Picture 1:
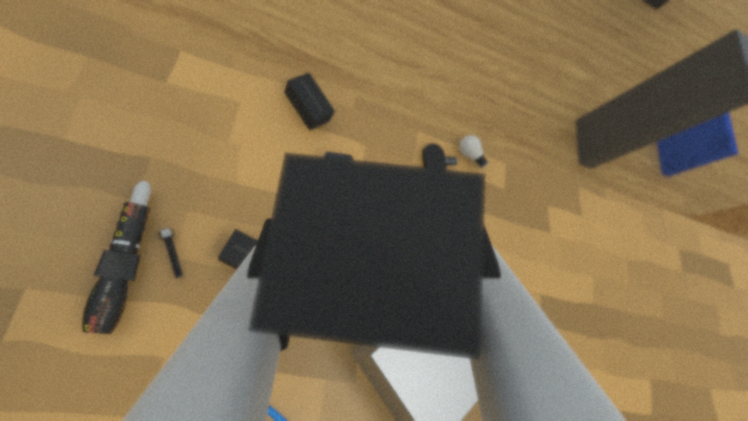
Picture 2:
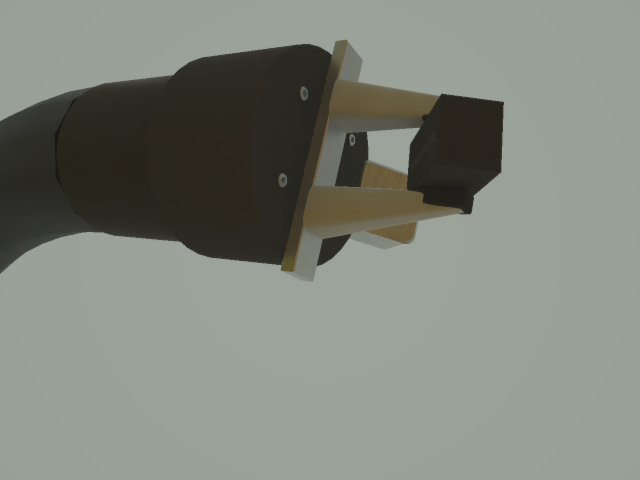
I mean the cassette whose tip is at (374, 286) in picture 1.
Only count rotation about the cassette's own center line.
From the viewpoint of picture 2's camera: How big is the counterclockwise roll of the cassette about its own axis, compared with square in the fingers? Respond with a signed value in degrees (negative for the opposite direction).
+7
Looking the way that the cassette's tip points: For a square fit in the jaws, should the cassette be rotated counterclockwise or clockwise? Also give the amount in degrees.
counterclockwise, 7 degrees
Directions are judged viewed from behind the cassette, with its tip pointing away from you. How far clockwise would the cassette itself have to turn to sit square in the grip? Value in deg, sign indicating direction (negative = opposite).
-7
